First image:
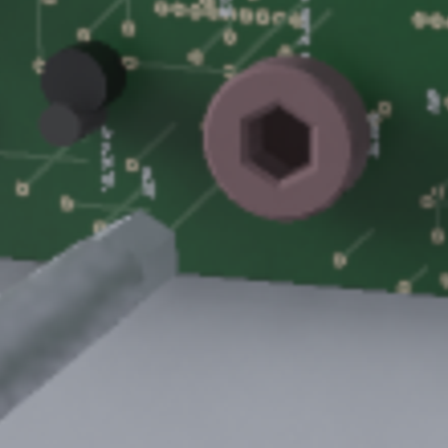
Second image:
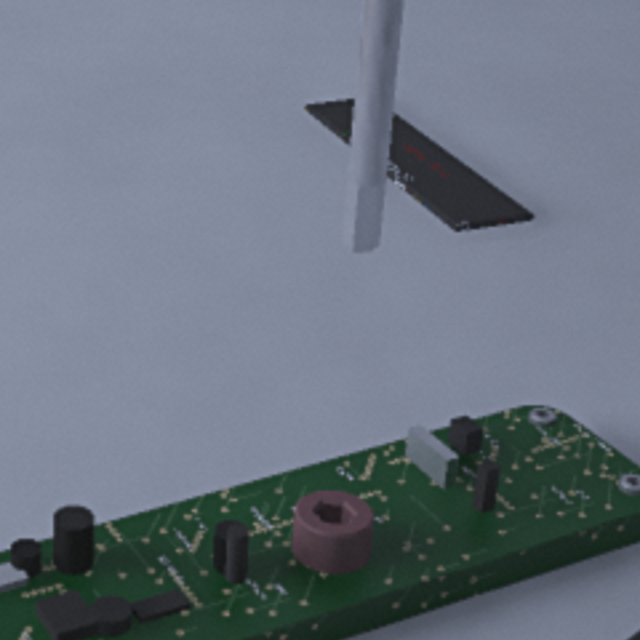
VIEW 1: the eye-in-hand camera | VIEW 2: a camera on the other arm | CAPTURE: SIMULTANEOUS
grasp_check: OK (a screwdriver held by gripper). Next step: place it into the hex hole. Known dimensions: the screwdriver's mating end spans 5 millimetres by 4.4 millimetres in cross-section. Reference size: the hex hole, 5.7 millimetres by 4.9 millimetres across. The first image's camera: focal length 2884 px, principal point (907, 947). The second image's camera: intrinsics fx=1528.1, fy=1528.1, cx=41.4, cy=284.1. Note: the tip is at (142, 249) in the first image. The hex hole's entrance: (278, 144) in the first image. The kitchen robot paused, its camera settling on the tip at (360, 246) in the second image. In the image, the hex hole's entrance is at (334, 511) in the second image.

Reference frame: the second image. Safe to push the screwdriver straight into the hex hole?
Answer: Yes. It's lined up and straight, so guide it straight in.
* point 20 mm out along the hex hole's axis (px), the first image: (222, 187)
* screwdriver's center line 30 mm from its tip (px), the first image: (6, 351)
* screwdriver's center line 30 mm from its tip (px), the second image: (380, 33)
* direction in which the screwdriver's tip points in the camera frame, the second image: [0.01, 0.89, 0.46]
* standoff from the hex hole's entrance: 44.2 mm
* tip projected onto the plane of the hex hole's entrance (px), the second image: (335, 511)
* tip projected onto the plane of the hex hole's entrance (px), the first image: (281, 144)
